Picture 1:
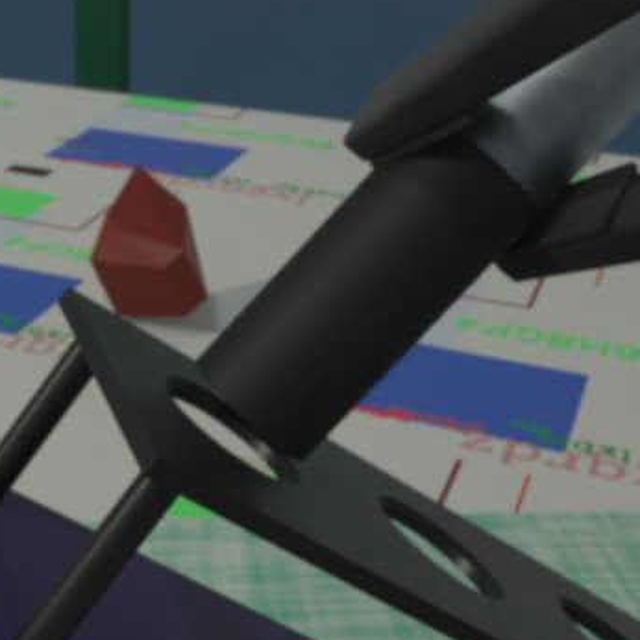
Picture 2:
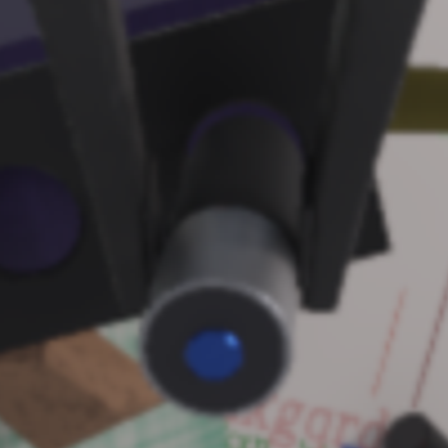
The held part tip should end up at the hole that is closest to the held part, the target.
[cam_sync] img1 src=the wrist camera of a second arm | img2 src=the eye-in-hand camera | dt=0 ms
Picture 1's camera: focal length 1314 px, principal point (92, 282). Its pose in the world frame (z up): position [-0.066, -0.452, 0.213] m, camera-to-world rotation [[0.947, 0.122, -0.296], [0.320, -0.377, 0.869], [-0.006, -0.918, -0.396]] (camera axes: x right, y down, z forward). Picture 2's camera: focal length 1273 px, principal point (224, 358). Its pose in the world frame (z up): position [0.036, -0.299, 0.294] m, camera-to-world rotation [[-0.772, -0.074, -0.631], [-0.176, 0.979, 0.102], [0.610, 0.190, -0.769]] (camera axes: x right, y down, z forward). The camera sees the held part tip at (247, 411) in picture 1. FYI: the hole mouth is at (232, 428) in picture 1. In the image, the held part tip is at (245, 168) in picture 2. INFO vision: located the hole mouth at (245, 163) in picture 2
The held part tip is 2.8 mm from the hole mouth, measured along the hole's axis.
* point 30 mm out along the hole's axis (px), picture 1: (380, 237)
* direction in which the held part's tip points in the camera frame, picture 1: [-0.66, 0.74, 0.14]
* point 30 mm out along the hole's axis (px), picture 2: (258, 222)
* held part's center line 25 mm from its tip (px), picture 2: (235, 225)
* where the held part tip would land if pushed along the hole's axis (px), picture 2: (244, 163)

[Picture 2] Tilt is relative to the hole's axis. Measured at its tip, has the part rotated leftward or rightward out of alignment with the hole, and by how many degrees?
Rightward, 7°

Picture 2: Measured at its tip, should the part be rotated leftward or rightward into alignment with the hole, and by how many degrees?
Leftward, 7°

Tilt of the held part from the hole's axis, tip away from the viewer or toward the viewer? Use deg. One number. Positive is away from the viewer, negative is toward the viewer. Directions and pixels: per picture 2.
-1
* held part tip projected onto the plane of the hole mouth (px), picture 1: (234, 429)
